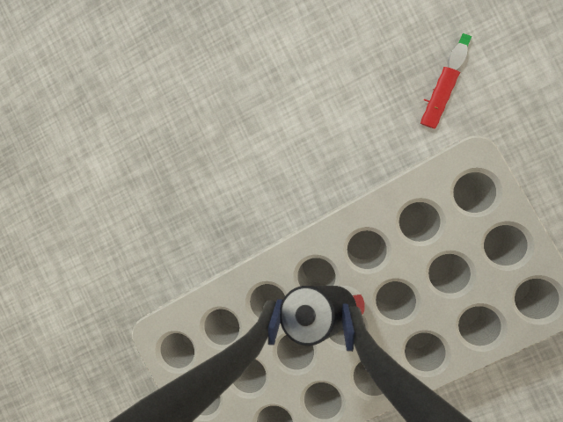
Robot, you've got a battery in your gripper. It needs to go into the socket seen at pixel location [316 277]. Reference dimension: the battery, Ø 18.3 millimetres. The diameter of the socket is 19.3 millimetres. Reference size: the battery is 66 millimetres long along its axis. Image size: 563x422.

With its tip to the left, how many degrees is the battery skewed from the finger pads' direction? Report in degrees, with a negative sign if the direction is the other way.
-16
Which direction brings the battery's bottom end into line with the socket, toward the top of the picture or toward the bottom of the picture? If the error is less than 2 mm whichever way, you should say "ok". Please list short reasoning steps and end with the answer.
Tip at (345,305), socket at (316,277)
Gap along the axis ≈ 8.5 mm
Pushed straight in, it lands at (345,300)
Its miss has a component of 21.5 px toward the bottom of the picture
Scale that way ≈ 1.98 px/mm
Offset = 21.5 / 1.98 = 10.9 mm
Final answer: Up
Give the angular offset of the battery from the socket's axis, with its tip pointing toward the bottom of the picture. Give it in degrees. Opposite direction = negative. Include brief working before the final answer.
Tip at (345,305)
50 mm back along its center line: (318,312)
If it were straight, that would be at (347,349)
The difference has a component of 32.8 px toward the top of the picture
At about 2.85 px/mm, that's 32.8 / 2.85 = 11.5 mm
Its tail end leans asin(11.5 / 50) = 13° that way, so its tip points toward the bottom of the picture
Final answer: +13
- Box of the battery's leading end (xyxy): [326, 285, 364, 325]
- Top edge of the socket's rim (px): (316,258)
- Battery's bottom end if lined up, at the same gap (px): (315,281)
